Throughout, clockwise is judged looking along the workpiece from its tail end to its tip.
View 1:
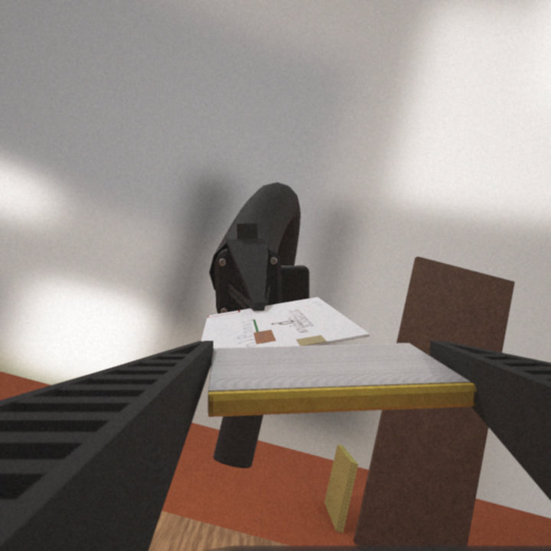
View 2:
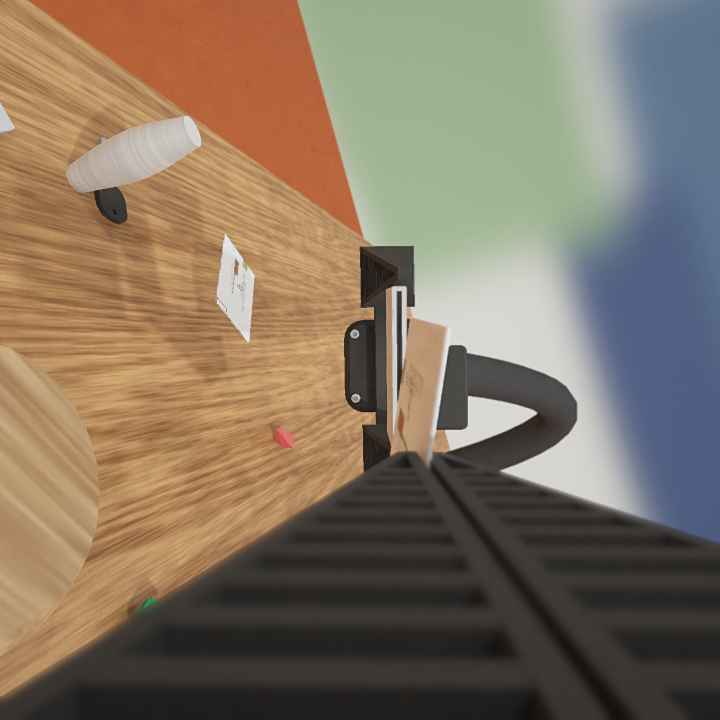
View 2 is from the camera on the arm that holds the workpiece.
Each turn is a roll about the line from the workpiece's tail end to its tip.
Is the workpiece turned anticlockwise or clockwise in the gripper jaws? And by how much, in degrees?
clockwise, 7.4 degrees
